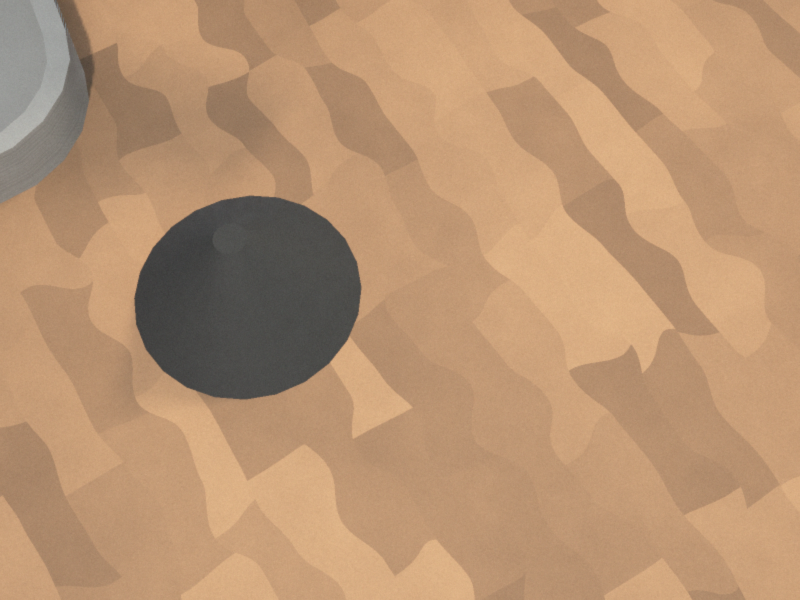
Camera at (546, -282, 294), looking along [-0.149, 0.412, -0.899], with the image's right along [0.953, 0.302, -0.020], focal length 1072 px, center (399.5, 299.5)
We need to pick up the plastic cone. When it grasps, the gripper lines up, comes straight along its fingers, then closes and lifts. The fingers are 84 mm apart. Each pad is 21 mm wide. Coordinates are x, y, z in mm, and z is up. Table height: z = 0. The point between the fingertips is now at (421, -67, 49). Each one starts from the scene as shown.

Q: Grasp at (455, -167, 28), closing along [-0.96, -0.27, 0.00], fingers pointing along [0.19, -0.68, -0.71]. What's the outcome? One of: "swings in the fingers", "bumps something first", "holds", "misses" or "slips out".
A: slips out

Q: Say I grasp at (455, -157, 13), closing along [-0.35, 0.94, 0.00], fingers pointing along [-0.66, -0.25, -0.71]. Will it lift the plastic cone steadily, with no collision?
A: No
